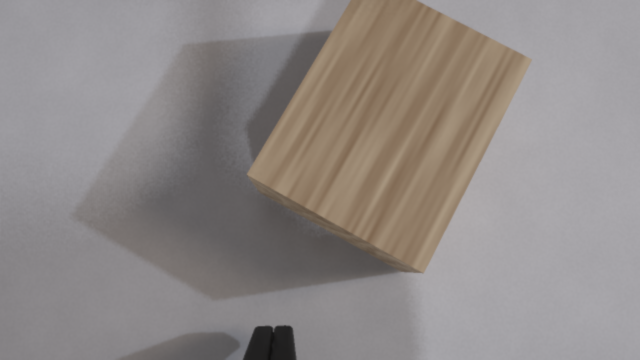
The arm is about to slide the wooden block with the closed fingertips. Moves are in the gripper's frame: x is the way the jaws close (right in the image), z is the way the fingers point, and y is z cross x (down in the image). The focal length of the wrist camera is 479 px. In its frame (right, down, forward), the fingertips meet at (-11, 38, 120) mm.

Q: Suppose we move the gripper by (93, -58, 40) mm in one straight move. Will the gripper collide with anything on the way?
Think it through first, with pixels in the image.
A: Path of the gripper's tip: (274, 332) to (608, 57)
Height above the table: 8 mm to 9 mm
After 28 mm, a finger hits the wooden block at (378, 254).
Answer: Yes.

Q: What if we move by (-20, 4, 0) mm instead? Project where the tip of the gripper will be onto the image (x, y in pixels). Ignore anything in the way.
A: (194, 345)

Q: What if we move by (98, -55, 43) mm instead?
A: (615, 68)

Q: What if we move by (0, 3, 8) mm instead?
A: (277, 321)

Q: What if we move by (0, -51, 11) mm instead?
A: (265, 122)
